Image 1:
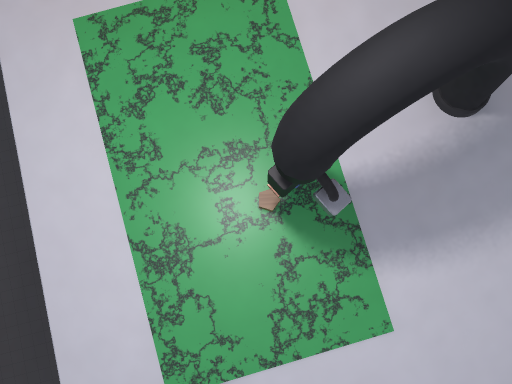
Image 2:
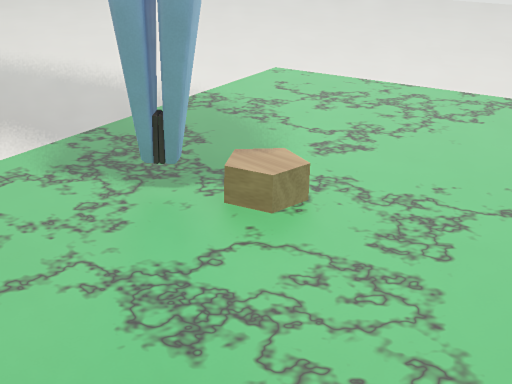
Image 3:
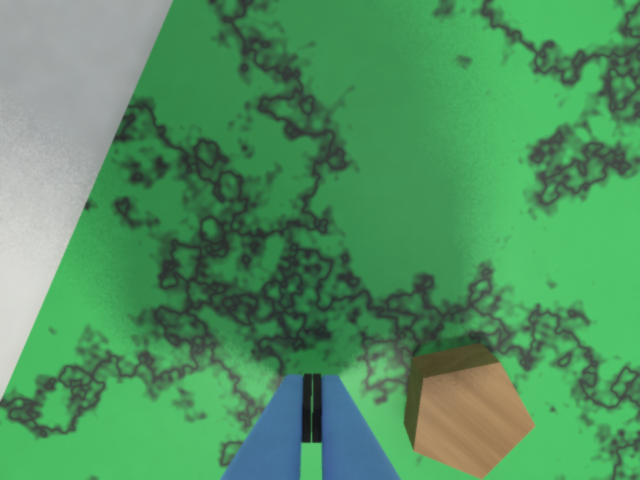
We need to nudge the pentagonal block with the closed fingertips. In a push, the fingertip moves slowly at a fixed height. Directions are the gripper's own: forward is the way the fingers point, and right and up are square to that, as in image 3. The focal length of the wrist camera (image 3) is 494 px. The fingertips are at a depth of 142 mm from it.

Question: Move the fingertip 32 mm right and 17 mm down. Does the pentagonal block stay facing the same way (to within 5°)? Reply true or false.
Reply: false

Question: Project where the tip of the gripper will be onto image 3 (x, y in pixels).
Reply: (420, 444)

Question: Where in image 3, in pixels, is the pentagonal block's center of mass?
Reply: (462, 406)

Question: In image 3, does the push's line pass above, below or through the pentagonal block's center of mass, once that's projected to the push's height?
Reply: Below it
